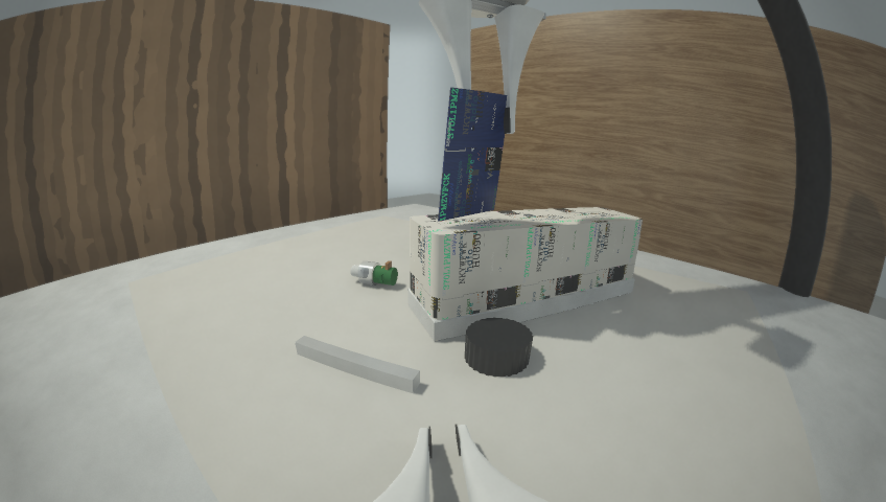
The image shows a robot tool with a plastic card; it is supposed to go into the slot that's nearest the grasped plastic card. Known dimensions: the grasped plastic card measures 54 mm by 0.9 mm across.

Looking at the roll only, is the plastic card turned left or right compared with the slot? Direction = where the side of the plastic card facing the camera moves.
right
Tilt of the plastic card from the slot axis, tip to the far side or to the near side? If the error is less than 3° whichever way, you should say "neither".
far side
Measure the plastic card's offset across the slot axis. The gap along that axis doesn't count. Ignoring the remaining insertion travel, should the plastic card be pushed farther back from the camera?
Yes.
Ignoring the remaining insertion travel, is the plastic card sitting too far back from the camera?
No.
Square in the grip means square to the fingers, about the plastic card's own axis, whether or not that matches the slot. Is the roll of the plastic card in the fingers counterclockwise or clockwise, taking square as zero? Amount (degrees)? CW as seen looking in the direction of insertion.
counterclockwise, 17.4°
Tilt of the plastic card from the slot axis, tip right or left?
left
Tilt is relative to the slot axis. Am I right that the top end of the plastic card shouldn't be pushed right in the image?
Yes
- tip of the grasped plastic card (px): (468, 215)
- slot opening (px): (460, 219)
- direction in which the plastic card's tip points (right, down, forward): [-0.09, 0.90, 0.43]
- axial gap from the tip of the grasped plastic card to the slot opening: 5 mm
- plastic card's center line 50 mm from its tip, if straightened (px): (470, 143)
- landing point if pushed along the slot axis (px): (467, 222)
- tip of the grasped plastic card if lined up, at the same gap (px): (461, 212)
